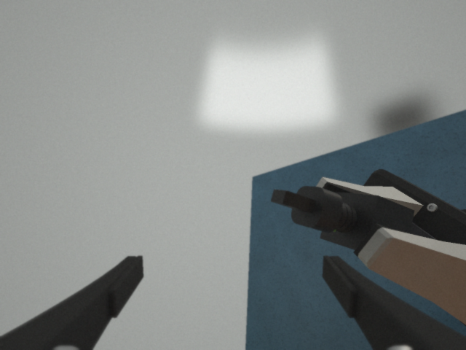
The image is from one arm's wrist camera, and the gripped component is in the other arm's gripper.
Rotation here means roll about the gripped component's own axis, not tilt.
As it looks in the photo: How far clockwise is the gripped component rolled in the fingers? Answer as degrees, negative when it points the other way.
-27

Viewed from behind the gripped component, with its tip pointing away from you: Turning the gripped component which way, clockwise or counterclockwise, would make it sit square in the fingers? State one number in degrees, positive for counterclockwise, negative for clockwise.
27

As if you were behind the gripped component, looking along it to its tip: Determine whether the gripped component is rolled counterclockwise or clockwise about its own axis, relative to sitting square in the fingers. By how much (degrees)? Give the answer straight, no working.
27° clockwise

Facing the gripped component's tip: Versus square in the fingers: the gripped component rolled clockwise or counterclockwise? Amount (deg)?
27° counterclockwise
